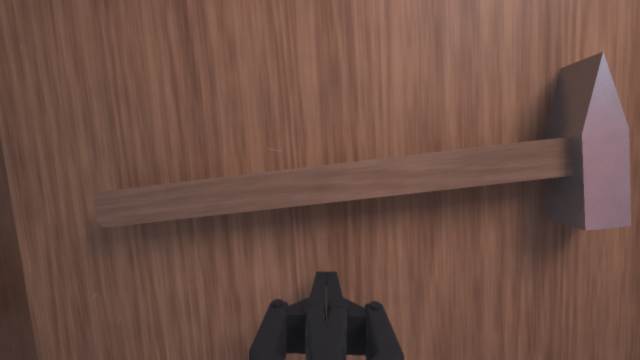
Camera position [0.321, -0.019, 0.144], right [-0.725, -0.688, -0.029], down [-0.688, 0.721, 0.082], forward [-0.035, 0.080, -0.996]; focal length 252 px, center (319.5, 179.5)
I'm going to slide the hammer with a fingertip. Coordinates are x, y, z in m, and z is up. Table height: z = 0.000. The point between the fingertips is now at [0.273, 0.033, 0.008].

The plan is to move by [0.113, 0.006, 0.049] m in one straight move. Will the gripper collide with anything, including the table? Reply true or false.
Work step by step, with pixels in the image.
Path of the gripper's tip: [326, 285] to [82, 151]
Height above the table: 0.008 m to 0.058 m
Nothing is in the way.
Answer: false

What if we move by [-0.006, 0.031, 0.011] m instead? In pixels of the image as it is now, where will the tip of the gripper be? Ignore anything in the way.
[293, 344]

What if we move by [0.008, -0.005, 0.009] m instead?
[322, 277]

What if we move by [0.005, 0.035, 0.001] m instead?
[276, 322]
